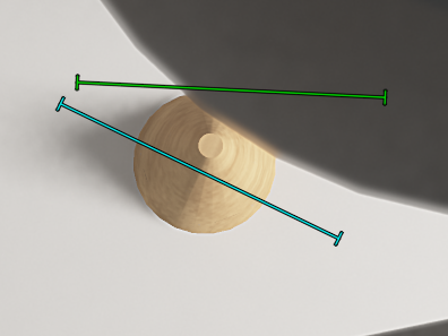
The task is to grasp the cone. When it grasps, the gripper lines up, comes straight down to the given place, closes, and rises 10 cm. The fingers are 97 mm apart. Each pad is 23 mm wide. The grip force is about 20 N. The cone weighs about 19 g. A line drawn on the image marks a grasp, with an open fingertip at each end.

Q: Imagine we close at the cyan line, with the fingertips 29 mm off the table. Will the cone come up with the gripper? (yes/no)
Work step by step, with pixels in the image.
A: Open fingertips: (60, 103) and (338, 238)
Way in: clear.
The fingers overlap it by 16 mm from their tips.
Width at the pads: 21 mm
Once gripped, the pads press on it about 25° from head-on.
Weight: about 19 g
Center of mass: (206, 158), 2 mm horizontally from the middle of where it's gripped
The pads can hold that.
Answer: yes
